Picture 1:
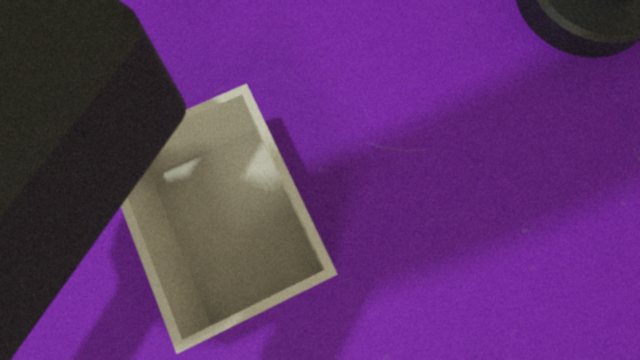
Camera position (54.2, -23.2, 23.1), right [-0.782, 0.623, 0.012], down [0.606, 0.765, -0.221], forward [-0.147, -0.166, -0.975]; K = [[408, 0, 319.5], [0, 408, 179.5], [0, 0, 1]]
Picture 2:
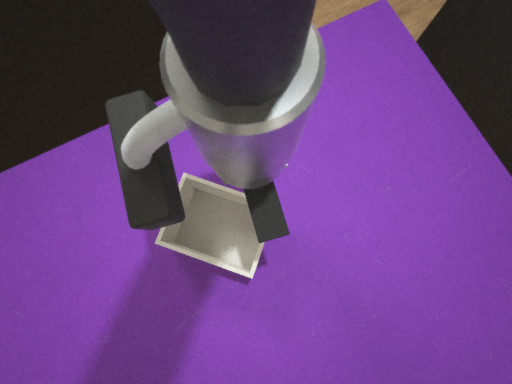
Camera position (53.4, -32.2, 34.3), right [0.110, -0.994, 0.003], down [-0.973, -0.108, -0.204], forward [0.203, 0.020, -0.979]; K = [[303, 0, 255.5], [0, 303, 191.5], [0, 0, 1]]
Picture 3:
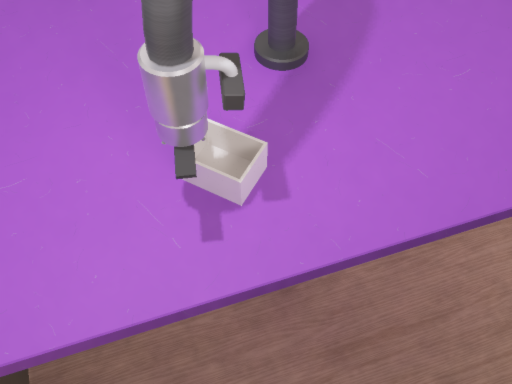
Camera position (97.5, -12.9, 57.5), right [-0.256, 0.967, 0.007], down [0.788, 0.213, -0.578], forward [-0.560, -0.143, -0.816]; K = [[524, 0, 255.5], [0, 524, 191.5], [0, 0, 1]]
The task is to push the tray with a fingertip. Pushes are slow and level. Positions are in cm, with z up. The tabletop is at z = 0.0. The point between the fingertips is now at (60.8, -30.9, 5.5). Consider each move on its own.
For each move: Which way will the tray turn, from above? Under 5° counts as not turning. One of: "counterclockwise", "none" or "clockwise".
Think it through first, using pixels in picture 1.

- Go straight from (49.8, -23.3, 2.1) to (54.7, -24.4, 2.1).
Center of mass: (228, 217)
Path: (379, 218) to (291, 260)
Looking along the push, its line passes 3.4 cm left of the center of mass.
Pushing on the left turns it clockwise.
Answer: clockwise

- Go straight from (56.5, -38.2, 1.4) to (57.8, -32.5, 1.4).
Center of mass: (228, 217)
Path: (121, 88) to (157, 179)
Looking along the push, its line passes 2.7 cm right of the center of mass.
Pushing on the right turns it counterclockwise.
Answer: counterclockwise

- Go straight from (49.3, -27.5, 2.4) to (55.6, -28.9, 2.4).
Center of mass: (228, 217)
Path: (336, 149) to (224, 201)
Looking along the push, its line passes 0.8 cm right of the center of mass.
Pushing on the right turns it counterclockwise.
Answer: counterclockwise
